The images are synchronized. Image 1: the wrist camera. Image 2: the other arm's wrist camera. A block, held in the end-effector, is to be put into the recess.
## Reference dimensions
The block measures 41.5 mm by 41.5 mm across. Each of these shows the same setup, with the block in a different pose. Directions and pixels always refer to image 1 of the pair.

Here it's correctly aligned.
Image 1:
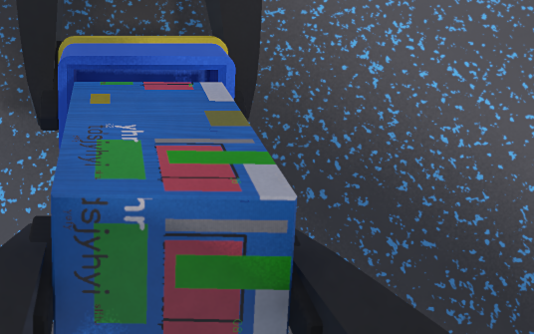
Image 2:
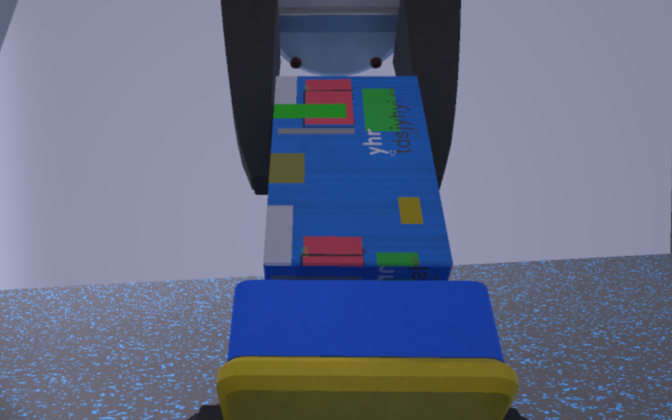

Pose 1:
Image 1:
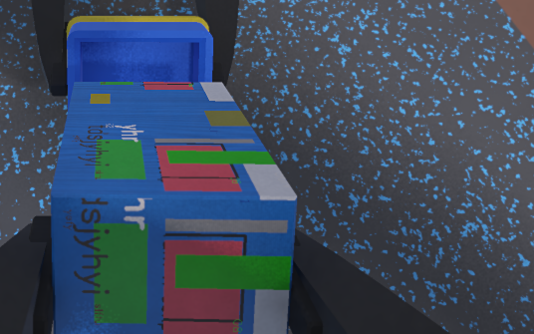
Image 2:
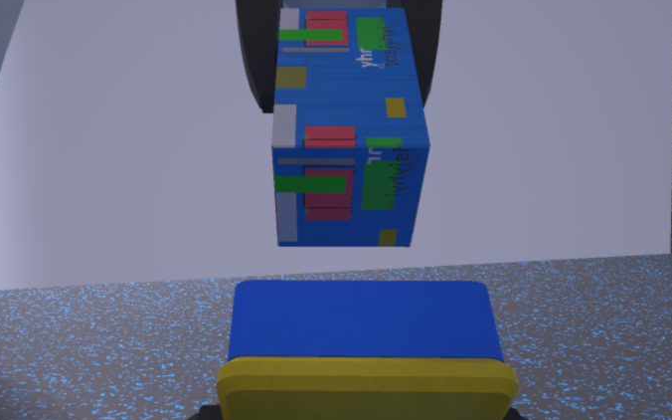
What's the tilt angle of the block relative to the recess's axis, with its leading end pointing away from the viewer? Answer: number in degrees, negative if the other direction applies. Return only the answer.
0

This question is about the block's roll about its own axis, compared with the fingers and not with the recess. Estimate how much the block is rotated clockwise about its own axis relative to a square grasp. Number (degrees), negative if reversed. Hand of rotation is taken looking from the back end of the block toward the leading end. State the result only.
0

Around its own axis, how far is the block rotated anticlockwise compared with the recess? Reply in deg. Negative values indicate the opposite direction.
0

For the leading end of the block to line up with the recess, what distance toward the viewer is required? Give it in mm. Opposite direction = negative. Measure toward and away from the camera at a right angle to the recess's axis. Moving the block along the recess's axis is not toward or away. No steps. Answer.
0.0

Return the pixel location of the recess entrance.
(139, 100)

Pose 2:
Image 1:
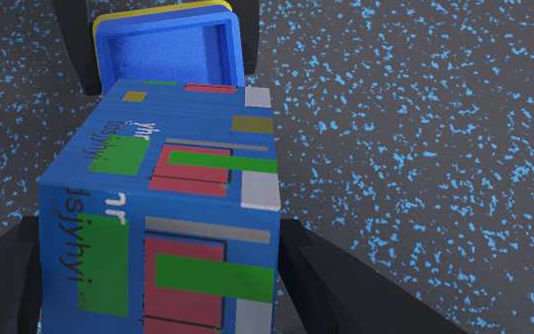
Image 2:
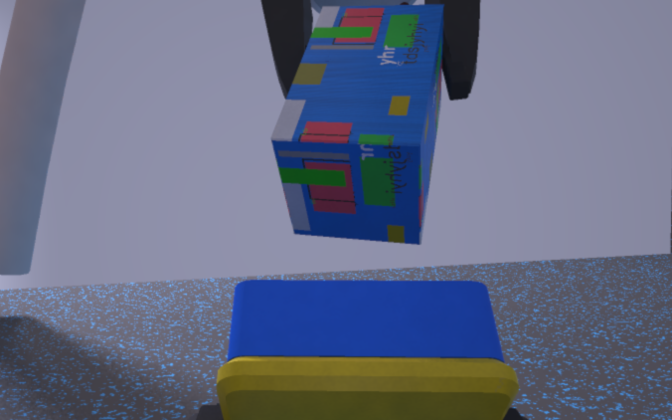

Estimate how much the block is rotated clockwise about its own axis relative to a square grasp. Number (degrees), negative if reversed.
0

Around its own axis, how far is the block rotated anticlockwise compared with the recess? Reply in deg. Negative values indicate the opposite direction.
-8

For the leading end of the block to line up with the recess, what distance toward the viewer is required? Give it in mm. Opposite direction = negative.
2.8

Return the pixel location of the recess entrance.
(173, 89)

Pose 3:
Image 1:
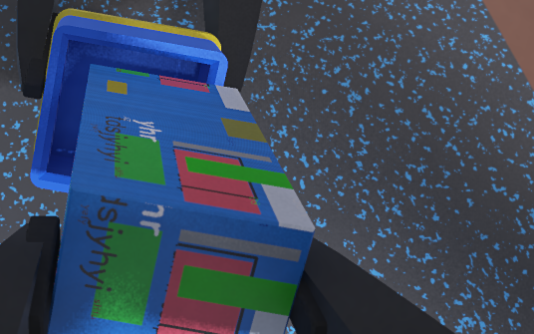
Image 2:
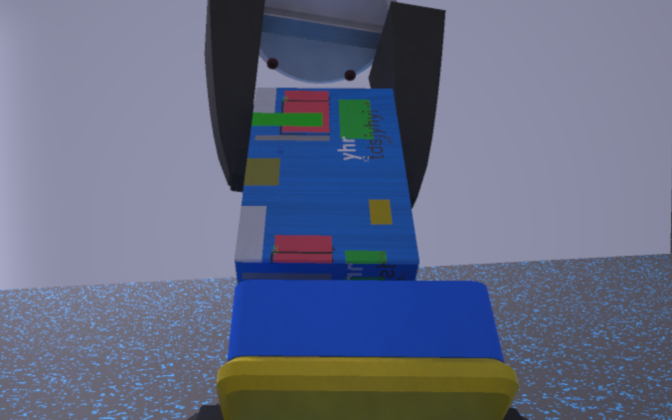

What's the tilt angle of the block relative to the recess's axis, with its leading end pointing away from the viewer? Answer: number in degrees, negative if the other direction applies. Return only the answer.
-3

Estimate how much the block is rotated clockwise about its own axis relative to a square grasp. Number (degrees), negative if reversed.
10

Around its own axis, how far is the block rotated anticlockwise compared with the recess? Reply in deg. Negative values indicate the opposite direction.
0

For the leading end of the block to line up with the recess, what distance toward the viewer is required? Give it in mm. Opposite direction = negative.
3.8

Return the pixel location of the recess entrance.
(126, 121)
